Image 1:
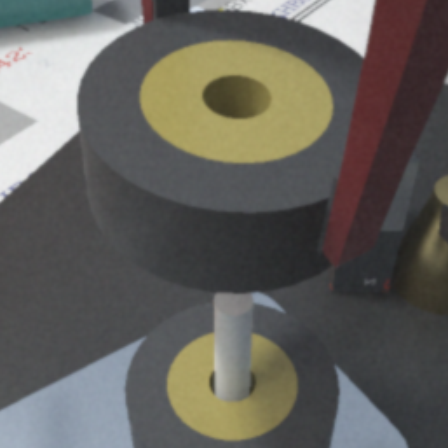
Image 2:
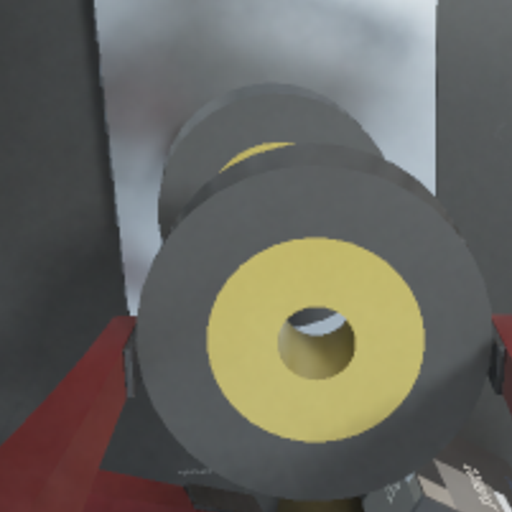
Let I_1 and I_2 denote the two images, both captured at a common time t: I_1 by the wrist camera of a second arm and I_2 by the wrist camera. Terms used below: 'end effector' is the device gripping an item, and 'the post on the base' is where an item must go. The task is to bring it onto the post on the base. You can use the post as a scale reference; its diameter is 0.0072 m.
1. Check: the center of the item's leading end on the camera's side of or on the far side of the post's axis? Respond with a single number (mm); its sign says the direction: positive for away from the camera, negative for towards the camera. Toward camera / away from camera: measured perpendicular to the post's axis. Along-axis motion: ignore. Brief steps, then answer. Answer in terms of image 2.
Image 2: leading end at (316, 302), post at (290, 252)
Image 1: leading end at (230, 184), post at (233, 300)
Let g be the gap along the axis, d the offset away from image 2's camera, and s the offset to the right in image 2
s ≈ 1.4 mm
In image 2 it looks 7.5 mm out along the axis: 0.27 g + 0.96 d - 0.01 s = 7.5
In image 1 it looks 18.0 mm out along the axis: 0.66 g + 0.57 d + 0.49 s = 18.0
Solving: g = 25.7 mm, d = 0.6 mm
Answer: 0.6
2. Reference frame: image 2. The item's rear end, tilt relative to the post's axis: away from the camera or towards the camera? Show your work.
If it were straight, the item would be seen about 19° from end-on
It's seen about 18° from end-on
Its rear end leans 19 - 18 = 1° towards the camera, so its leading end points away from the camera
Answer: Towards
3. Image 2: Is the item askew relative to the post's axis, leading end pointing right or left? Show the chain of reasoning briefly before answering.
Leading end at (316, 302)
10 mm back along its center line: (316, 325)
If it were straight, that would be at (324, 325)
The difference has a component of 7.2 px left
At about 7.74 px/mm, that's 7.2 / 7.74 = 0.9 mm
Its rear end leans asin(0.9 / 10) = 5° that way, so its leading end points right
Answer: Right
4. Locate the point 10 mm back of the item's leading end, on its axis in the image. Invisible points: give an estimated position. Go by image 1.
(234, 134)
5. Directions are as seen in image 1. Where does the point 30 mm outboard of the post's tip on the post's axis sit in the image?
(235, 168)
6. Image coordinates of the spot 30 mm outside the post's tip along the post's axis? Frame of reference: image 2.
(308, 311)
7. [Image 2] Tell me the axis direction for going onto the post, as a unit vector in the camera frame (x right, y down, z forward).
[-0.17, -0.37, 0.91]
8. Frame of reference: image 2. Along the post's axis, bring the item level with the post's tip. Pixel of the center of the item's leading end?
(300, 252)
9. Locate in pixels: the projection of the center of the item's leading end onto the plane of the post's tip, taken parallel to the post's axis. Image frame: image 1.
(229, 295)
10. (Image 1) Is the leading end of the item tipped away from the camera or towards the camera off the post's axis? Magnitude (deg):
5° away
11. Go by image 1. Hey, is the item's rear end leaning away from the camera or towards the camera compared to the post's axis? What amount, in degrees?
5° towards
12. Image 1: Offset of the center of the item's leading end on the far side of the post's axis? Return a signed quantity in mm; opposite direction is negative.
1.2
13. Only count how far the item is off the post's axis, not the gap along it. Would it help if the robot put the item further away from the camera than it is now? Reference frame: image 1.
No
